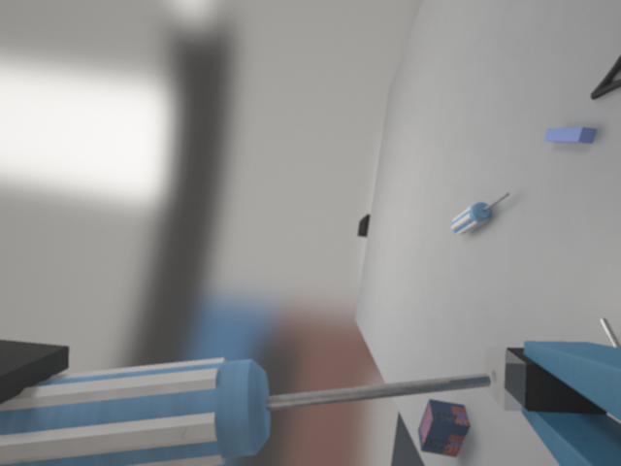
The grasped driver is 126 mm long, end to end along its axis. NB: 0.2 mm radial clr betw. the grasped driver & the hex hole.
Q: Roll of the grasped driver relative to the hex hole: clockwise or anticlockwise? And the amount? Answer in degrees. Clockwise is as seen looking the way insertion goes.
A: Unclear from this view: probably between 9 deg clockwise and 25 deg anticlockwise. A closer look or another angle would help.

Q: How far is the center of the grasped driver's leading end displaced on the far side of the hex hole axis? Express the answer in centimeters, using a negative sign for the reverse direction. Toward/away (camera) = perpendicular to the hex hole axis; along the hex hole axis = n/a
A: -0.22

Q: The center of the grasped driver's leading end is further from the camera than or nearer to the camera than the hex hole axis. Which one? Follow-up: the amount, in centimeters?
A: 0.22 cm nearer

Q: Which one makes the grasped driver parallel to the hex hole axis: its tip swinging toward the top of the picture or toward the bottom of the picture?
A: down

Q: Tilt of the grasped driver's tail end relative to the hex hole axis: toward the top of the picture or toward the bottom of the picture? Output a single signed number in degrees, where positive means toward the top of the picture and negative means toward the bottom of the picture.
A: -8

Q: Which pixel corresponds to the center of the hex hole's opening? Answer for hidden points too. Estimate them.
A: [494, 376]

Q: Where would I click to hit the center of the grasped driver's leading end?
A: [488, 379]

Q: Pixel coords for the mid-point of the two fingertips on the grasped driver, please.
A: [37, 431]

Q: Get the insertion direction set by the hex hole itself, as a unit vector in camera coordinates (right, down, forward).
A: [1.00, 0.02, -0.05]

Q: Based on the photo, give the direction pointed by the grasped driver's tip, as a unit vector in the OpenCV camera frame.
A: [1.00, -0.09, 0.04]

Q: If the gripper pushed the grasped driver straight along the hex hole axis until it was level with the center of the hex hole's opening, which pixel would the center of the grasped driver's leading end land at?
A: [498, 380]
